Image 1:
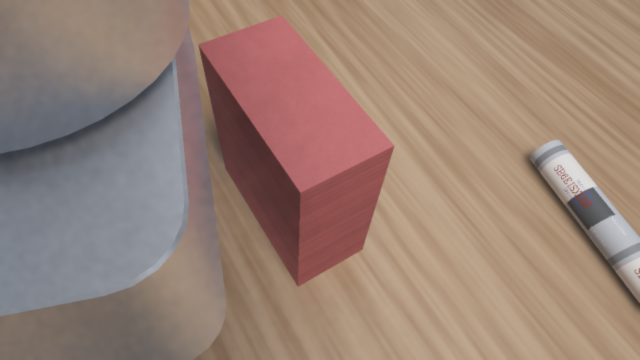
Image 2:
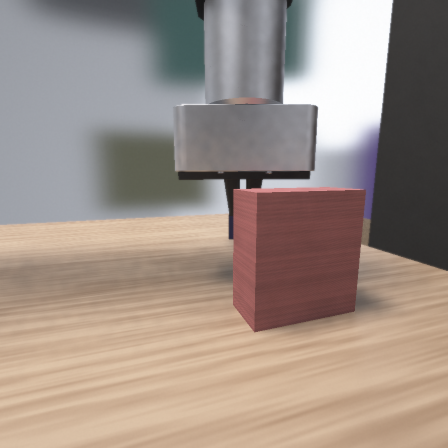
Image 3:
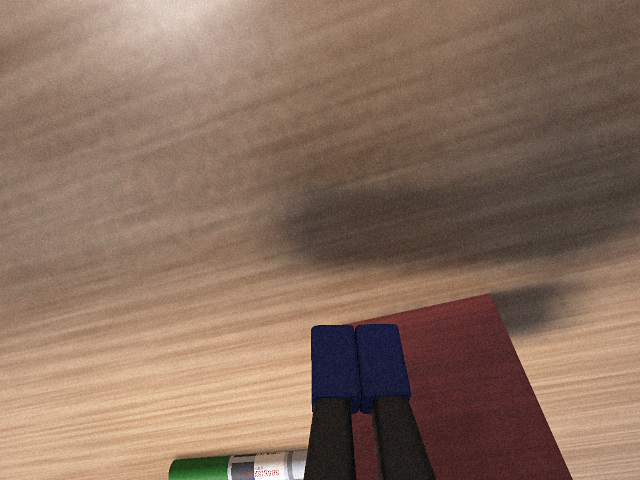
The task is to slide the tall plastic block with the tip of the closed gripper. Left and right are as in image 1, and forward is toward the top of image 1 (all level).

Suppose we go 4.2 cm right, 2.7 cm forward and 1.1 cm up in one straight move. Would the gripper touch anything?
Yes
